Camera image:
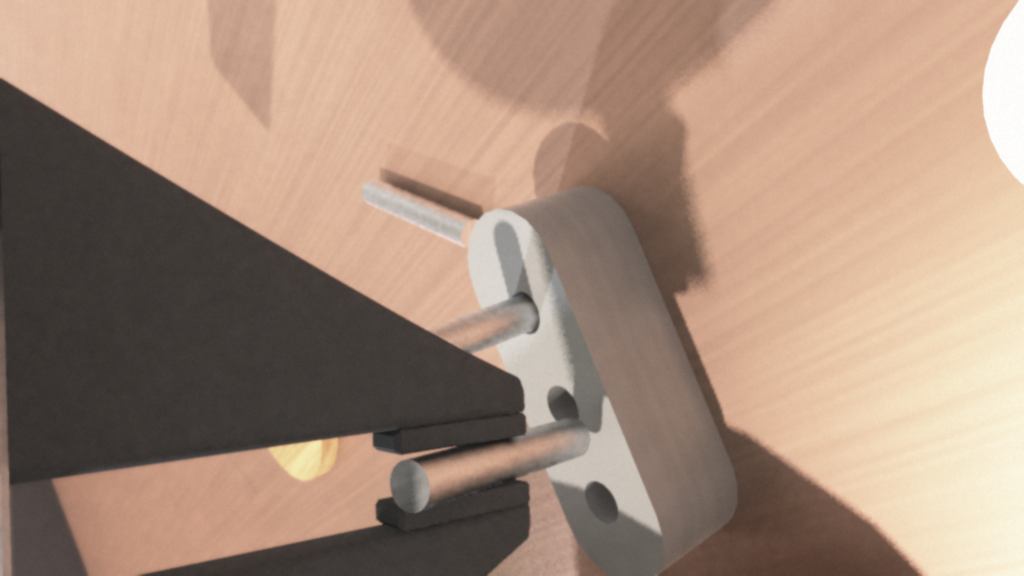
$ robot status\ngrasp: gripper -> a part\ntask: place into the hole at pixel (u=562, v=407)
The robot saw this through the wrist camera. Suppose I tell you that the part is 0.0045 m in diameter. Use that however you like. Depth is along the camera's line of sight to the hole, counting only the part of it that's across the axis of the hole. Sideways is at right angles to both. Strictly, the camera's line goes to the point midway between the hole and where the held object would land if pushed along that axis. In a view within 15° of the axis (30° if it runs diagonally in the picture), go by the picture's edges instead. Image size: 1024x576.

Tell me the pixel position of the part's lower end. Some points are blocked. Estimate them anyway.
(572, 437)

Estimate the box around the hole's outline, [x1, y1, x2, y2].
[547, 385, 578, 428]

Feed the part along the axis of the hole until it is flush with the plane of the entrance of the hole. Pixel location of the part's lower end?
(589, 428)

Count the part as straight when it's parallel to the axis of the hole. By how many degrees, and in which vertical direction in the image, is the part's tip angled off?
6.4° down

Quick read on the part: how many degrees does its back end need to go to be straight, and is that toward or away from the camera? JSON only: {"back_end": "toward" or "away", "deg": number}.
{"back_end": "away", "deg": 22.0}

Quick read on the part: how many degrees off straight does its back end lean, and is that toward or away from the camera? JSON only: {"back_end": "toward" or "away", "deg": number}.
{"back_end": "toward", "deg": 22.0}

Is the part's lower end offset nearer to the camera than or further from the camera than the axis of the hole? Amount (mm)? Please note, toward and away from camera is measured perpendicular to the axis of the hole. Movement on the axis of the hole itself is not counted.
2.7 mm nearer

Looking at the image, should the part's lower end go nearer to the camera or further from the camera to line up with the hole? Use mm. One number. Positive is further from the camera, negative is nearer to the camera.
2.7
